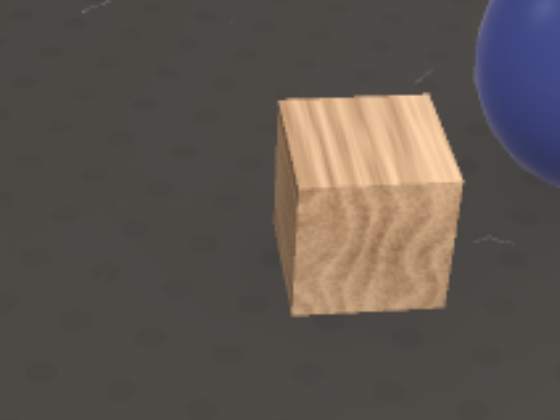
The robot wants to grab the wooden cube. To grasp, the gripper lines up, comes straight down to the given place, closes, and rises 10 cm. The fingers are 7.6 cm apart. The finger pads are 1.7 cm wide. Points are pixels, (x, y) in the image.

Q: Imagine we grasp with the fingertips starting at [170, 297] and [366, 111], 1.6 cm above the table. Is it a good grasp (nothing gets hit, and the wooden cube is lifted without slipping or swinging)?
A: No
